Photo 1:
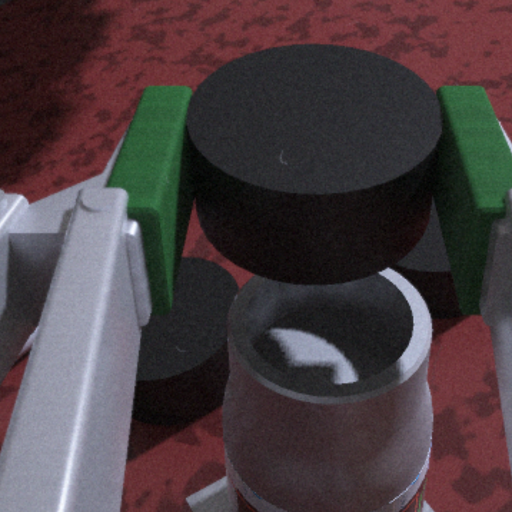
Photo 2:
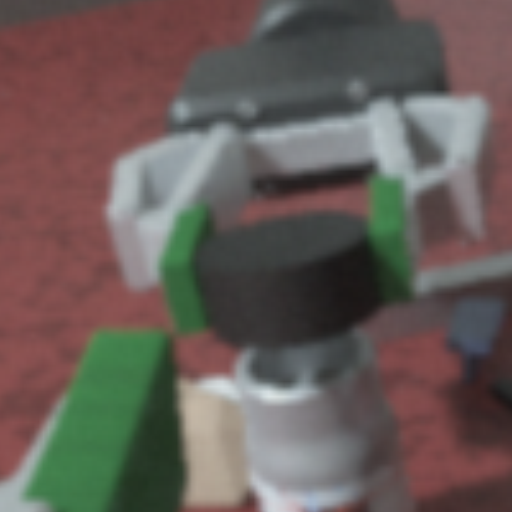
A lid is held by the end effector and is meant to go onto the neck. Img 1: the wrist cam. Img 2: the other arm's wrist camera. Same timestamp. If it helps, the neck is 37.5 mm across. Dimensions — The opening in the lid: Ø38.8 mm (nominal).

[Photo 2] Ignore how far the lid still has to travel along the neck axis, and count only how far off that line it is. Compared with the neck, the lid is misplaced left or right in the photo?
Right
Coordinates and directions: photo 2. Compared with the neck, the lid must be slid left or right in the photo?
Left
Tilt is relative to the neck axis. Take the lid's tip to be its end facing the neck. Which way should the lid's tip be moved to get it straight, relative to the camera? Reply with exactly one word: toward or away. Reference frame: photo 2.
away
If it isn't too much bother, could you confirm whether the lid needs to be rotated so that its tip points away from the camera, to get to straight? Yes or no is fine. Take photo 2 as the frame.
Yes
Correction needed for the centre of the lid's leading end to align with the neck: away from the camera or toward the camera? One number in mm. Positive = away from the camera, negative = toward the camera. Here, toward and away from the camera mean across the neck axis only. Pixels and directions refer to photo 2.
12.4
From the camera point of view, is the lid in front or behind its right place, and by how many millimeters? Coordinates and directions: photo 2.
In front, 12.4 mm
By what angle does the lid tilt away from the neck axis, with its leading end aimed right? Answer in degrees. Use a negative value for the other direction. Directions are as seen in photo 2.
-0.8
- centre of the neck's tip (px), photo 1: (329, 316)
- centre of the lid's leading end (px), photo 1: (313, 197)
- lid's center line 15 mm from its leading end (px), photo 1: (314, 132)
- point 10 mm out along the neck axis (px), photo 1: (330, 275)
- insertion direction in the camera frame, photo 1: [0.00, 0.86, 0.51]
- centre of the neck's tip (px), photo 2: (304, 357)
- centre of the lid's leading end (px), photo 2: (298, 315)
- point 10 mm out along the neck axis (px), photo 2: (296, 323)
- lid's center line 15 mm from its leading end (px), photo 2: (286, 258)
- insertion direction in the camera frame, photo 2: [0.16, 0.85, 0.50]
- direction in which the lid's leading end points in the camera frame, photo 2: [0.16, 0.90, 0.41]
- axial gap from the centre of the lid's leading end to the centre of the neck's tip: 18.1 mm
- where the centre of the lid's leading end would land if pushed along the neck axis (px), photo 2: (312, 378)
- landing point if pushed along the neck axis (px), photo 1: (313, 271)
